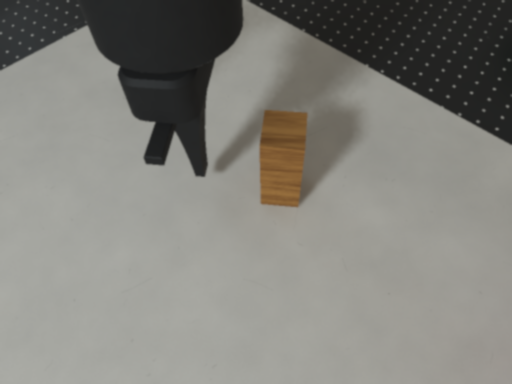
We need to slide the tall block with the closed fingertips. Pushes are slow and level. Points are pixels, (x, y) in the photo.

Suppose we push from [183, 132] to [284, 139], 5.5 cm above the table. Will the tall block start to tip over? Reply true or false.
true

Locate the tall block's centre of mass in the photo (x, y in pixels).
[282, 161]
